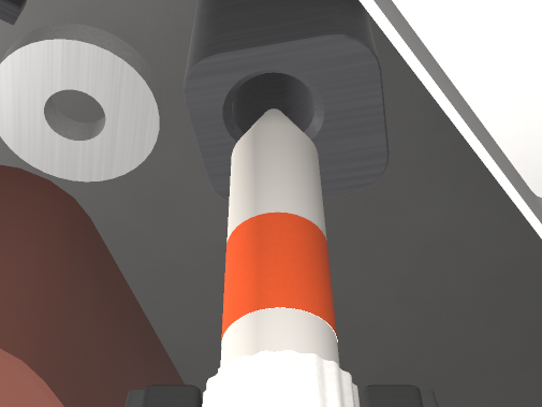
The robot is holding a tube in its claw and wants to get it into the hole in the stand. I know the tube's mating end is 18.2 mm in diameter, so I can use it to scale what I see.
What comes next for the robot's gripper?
It's lined up and straight, so slide it straight in.
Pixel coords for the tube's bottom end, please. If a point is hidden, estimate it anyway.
x=273, y=117
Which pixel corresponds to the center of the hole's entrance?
x=273, y=114
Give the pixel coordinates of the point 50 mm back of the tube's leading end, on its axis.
x=277, y=278
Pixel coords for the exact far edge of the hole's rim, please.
x=274, y=148
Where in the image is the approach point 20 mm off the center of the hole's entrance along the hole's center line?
x=274, y=167
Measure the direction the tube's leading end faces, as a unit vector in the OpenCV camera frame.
[0.00, -0.65, 0.76]
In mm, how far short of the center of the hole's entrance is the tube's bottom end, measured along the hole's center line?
1.0 mm
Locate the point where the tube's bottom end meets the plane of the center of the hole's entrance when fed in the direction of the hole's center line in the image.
x=273, y=114
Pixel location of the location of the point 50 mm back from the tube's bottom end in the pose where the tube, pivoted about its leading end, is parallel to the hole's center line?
x=276, y=277
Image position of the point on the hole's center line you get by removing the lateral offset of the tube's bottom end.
x=273, y=116
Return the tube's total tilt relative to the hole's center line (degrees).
0°
